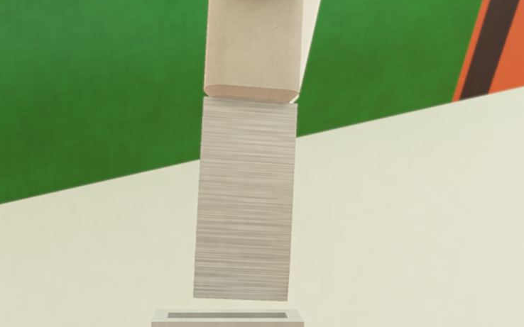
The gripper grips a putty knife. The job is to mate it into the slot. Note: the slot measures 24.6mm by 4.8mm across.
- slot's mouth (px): (227, 315)
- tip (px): (240, 299)
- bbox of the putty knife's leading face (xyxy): [193, 297, 287, 301]
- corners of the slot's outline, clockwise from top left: (168, 312), (285, 312), (288, 318), (166, 318)
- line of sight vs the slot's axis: 76°
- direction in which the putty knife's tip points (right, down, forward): [-0.05, 1.00, -0.07]
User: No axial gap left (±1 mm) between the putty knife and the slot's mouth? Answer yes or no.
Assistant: yes
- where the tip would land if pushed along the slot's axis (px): (240, 303)
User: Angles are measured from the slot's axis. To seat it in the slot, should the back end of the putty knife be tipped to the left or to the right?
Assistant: left
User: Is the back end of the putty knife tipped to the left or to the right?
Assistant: right
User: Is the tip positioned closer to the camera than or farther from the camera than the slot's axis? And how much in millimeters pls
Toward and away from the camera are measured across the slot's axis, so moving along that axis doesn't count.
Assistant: farther, 11.4 mm
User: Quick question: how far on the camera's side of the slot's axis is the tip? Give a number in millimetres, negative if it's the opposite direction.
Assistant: -11.4
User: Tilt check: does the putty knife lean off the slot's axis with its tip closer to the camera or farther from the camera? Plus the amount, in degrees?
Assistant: closer, 5°
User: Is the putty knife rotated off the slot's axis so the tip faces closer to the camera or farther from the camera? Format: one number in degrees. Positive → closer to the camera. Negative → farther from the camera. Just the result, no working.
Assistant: 5
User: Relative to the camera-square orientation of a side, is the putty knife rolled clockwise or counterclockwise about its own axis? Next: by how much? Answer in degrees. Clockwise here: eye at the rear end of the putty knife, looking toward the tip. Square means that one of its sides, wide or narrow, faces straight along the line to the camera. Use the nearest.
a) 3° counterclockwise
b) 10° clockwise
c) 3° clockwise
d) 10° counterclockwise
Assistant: d
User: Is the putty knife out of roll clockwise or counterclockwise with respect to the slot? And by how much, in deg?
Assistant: counterclockwise, 7°
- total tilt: 6°
